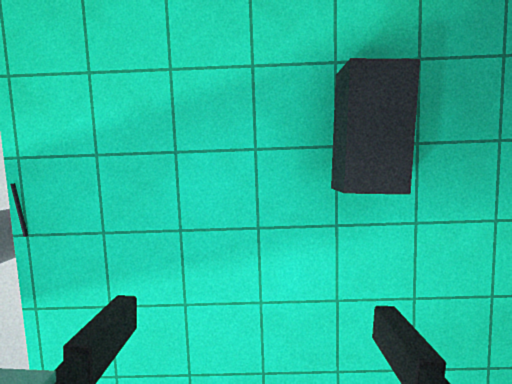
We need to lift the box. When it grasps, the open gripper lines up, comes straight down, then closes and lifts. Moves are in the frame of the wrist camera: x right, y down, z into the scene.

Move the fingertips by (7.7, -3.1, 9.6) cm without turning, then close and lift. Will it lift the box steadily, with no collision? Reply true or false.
false
